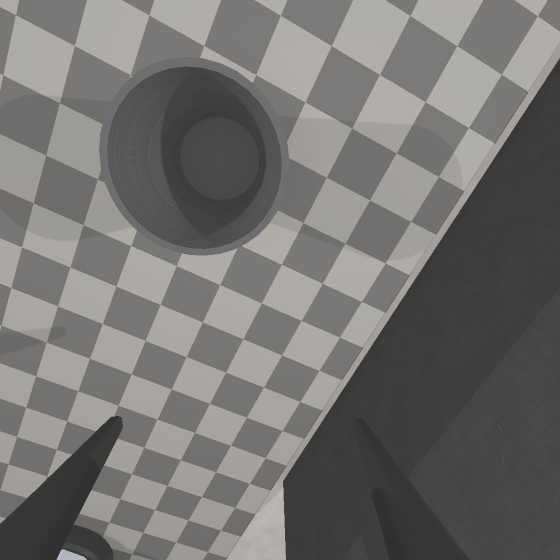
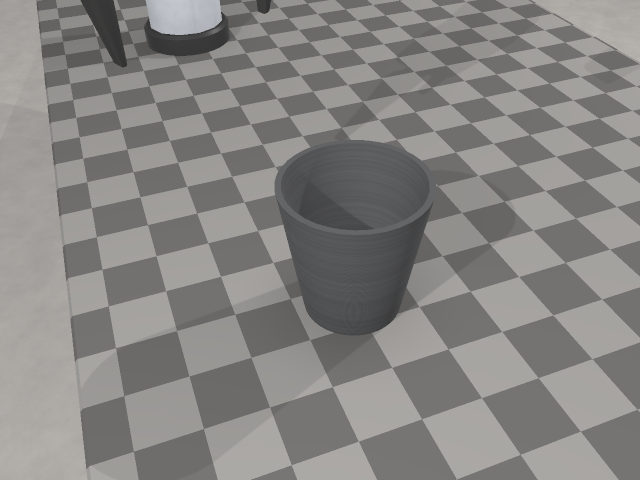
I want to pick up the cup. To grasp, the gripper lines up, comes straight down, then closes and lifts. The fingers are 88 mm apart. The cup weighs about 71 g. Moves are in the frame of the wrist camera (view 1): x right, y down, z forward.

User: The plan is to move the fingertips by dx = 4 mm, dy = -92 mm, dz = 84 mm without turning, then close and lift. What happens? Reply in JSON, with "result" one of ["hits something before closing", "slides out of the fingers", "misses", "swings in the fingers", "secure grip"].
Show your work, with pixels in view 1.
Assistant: Open fingertips: (189, 218) and (332, 221)
Their height above the table: 40 mm
Way in: a finger hits the cup at (162, 239).
Answer: {"result": "hits something before closing"}
